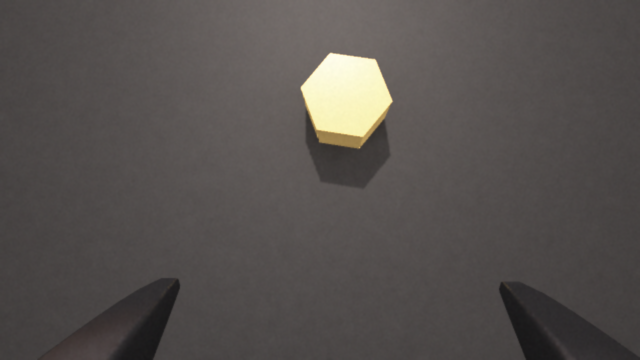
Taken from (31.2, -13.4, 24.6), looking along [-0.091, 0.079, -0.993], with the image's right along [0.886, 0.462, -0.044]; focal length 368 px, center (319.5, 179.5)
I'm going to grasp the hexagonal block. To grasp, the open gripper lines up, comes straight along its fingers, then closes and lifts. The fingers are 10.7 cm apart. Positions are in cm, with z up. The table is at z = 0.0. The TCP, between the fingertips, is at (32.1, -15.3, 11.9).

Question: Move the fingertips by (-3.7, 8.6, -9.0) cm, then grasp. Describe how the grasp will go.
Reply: It's held firmly, and lifts cleanly.

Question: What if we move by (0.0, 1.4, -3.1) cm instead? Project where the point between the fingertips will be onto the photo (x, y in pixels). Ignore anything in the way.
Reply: (351, 242)

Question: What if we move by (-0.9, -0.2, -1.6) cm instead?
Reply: (313, 270)

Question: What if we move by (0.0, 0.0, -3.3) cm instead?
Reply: (336, 270)

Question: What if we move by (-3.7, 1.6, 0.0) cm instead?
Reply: (262, 191)
